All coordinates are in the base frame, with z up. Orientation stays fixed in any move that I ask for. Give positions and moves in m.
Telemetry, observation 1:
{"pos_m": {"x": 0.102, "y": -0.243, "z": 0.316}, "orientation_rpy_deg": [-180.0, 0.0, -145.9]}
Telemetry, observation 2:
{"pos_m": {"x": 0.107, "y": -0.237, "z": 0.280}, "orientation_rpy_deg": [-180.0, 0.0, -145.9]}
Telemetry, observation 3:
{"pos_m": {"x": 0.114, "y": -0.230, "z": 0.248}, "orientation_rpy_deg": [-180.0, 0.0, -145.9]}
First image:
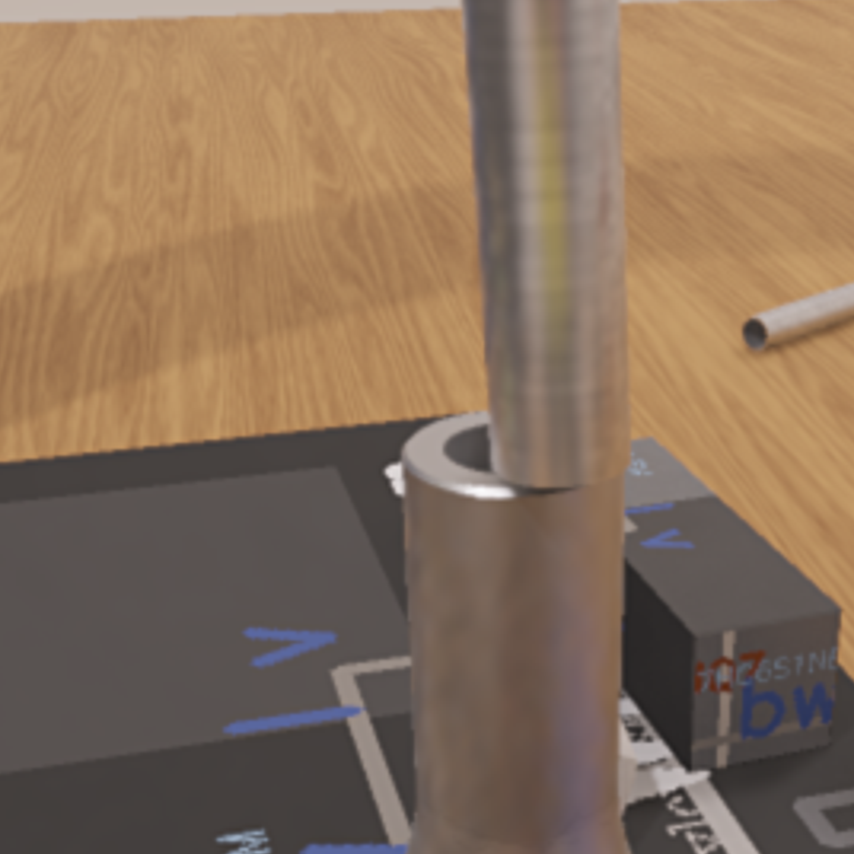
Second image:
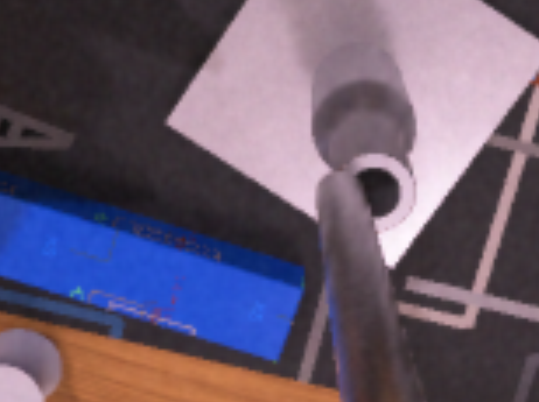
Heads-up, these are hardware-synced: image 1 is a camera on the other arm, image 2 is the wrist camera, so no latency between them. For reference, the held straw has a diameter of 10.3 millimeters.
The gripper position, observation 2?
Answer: {"x": 0.107, "y": -0.237, "z": 0.280}
